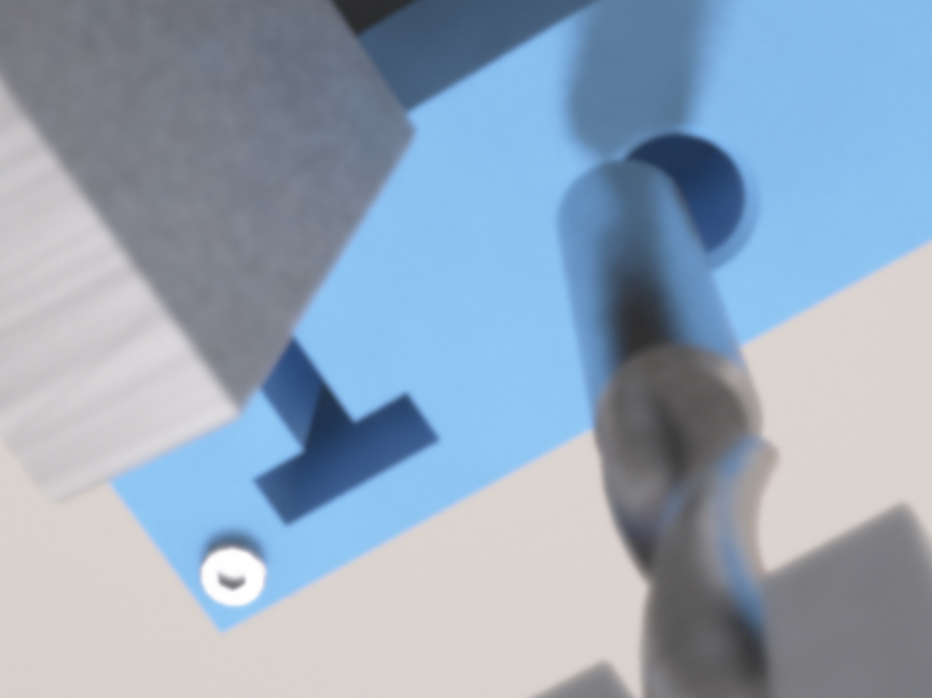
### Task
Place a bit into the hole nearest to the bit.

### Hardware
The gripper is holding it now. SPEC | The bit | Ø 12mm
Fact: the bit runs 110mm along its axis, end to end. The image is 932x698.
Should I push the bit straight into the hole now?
Not yet. Swing the bit's tail end 5° left and 3° away from the camera, pivoting on its leading end. Move the bit 5.3 mm right and 1.9 mm away from the camera. Then slide it straight in.
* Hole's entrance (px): (677, 202)
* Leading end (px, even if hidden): (621, 219)
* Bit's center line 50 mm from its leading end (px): (681, 434)
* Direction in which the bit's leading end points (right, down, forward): [-0.04, -0.24, 0.97]
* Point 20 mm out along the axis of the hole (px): (683, 282)
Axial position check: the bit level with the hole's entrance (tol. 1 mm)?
No
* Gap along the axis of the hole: 9.3 mm
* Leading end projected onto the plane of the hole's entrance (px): (621, 184)
